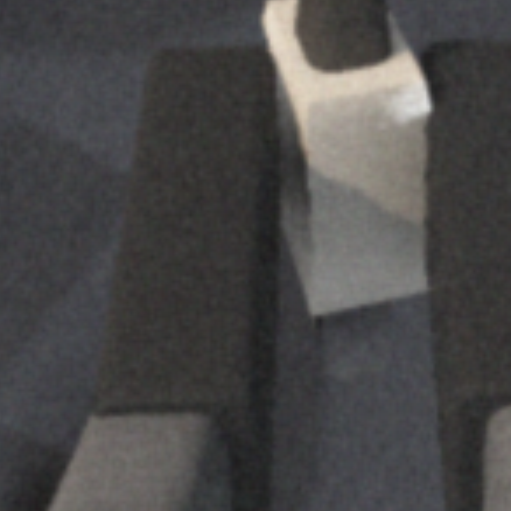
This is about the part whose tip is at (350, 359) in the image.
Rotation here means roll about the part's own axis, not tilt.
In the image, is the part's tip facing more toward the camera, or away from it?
away
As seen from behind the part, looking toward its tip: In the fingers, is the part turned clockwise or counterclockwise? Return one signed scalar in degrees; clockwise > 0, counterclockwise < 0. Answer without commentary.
-14
